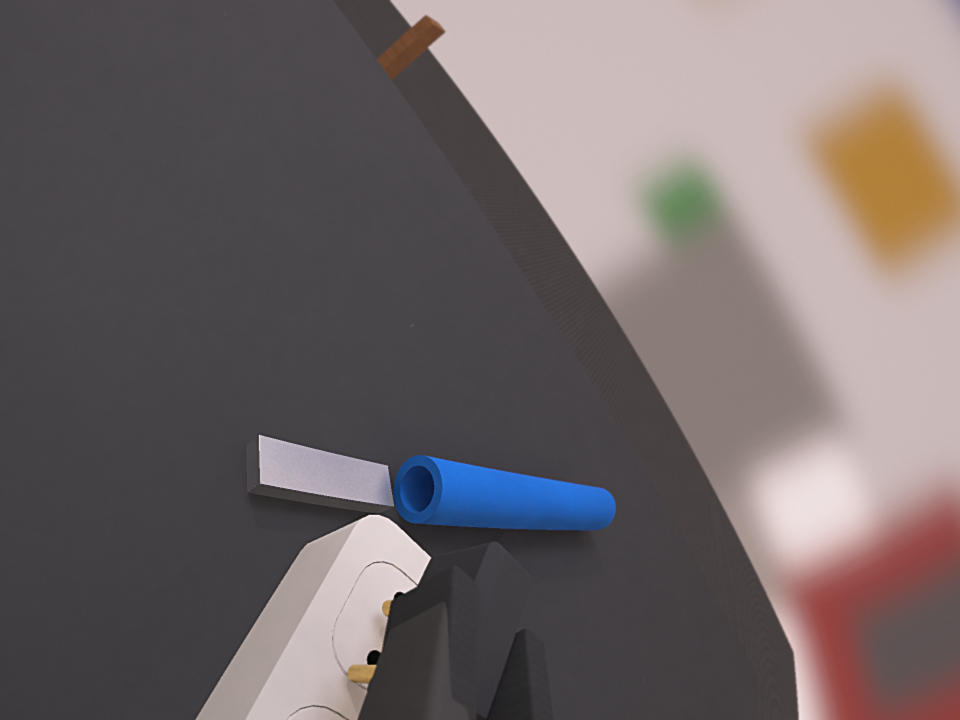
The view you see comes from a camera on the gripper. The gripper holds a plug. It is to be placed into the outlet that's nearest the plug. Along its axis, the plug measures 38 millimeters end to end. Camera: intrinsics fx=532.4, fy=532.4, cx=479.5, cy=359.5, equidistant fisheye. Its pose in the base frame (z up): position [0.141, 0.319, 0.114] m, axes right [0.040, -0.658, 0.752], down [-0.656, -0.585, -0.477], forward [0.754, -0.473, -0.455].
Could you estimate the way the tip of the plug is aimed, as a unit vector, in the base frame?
[0.12, 0.00, -0.99]
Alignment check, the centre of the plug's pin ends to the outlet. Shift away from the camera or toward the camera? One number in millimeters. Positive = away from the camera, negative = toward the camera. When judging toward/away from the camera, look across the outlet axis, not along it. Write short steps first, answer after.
Tip at [371, 640], outlet at [389, 630]
Gap along the axis ≈ 2.8 mm
Pushed straight in, it lands at [364, 641]
Its miss has a component of 27.2 px toward the camera
Scale that way ≈ 3.11 px/mm
Offset = 27.2 / 3.11 = 8.7 mm
So: +8.7
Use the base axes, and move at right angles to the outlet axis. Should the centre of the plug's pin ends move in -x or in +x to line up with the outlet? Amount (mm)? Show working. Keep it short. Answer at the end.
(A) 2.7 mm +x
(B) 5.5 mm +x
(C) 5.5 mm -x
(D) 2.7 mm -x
Move down in the image ≈ -1.4 mm, along [-0.88, -0.48, 0.00]
Move away from the camera ≈ 8.8 mm, along [0.48, -0.88, 0.00]
x: -1.4 × -0.88 + 8.8 × 0.48 = 5.5 mm
So: B
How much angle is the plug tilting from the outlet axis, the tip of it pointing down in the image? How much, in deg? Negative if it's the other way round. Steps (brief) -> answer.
Tip at [371, 640]
30 mm back along its center line: [465, 634]
If it were straight, that would be at [466, 617]
The difference has a component of 16.0 px down in the image
At about 4.95 px/mm, that's 16.0 / 4.95 = 3.2 mm
Its rear end leans asin(3.2 / 30) = 6° that way, so its tip points up in the image
So: -6
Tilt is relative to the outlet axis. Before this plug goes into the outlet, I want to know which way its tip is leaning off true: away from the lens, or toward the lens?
Away from the lens
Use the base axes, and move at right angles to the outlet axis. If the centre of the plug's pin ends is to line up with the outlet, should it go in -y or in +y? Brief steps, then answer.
Move down in the image ≈ -1.4 mm, along [-0.88, -0.48, 0.00]
Move away from the camera ≈ 8.8 mm, along [0.48, -0.88, 0.00]
y: -1.4 × -0.48 + 8.8 × -0.88 = -7.1 mm
So: -y
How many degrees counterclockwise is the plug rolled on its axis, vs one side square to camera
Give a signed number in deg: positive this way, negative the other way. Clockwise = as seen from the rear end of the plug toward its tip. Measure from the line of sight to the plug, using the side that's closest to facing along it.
-36
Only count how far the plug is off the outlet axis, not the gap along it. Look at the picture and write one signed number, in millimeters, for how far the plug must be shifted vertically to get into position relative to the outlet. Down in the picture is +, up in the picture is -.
-1.4 mm
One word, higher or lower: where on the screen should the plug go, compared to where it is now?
higher
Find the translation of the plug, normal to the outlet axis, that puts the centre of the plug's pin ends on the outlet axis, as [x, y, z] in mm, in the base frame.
[5.4, -7.0, 0.0]
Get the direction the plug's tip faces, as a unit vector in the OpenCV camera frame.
[-0.74, 0.39, 0.54]
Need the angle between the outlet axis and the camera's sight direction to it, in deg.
42 degrees
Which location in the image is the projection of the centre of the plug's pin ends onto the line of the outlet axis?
[396, 628]
